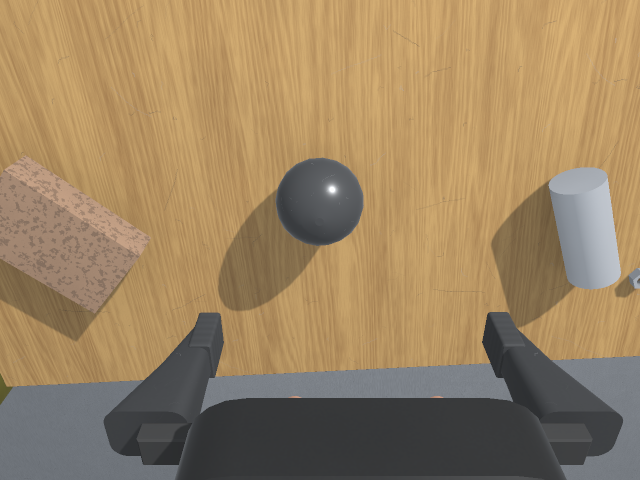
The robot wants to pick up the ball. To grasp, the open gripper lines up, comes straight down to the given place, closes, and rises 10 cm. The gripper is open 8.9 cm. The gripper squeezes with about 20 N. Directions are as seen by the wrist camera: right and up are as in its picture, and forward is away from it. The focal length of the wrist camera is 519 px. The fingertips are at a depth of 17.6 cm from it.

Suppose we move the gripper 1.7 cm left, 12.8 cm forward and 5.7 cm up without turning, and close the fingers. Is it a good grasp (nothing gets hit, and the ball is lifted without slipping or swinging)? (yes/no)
yes
